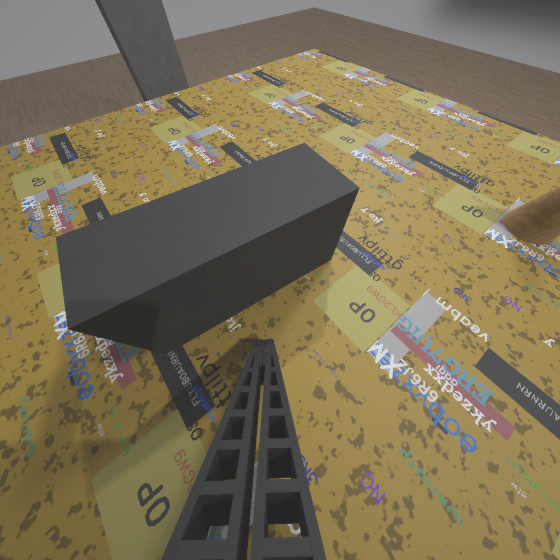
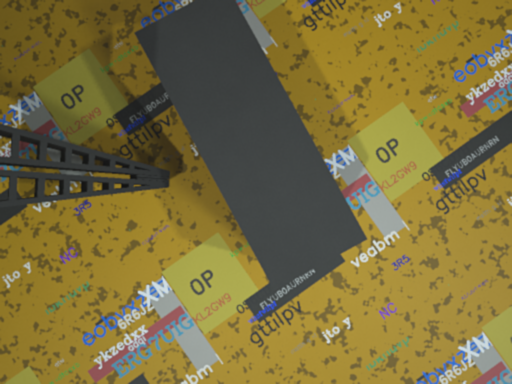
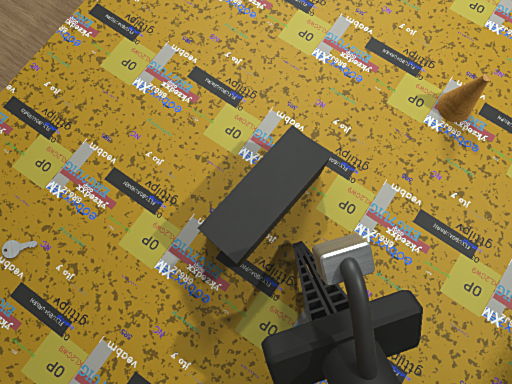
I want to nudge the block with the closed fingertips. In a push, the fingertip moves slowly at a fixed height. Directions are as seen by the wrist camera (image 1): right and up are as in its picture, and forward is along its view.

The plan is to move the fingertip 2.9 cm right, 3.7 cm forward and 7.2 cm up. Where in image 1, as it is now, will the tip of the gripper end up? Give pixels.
(303, 243)

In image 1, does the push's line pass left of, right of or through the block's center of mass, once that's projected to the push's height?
Right of it

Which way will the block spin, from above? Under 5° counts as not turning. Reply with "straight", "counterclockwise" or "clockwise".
counterclockwise
